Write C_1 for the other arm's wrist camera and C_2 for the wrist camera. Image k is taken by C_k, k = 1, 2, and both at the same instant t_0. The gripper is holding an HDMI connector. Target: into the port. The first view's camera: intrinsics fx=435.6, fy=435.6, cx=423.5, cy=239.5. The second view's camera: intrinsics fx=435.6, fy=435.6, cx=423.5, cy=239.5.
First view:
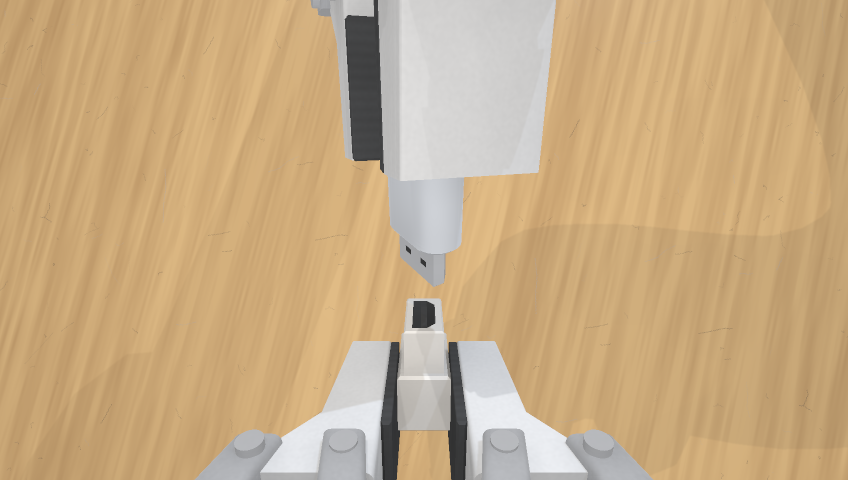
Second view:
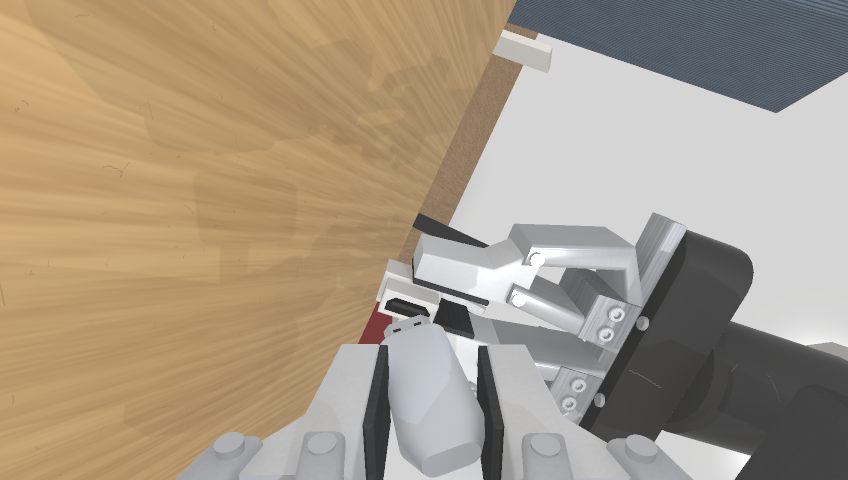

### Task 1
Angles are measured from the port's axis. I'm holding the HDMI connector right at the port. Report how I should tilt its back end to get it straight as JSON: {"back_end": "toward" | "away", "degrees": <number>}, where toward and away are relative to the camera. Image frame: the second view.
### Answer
{"back_end": "toward", "degrees": 4}
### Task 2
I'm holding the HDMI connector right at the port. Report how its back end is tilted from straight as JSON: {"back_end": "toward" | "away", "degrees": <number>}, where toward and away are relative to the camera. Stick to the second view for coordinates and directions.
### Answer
{"back_end": "away", "degrees": 4}
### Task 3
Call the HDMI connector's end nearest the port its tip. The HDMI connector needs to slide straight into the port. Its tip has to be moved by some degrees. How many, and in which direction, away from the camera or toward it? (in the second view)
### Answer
4 degrees, away from the camera.
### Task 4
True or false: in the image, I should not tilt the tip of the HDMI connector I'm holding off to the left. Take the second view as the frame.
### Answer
True
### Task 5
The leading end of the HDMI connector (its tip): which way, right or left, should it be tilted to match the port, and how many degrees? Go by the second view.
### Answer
Right, 14°
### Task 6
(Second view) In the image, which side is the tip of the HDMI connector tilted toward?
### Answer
Left
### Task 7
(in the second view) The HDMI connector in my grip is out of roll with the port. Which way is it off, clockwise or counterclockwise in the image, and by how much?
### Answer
Counterclockwise, by 33°.
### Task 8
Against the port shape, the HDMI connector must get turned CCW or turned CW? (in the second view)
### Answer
CW
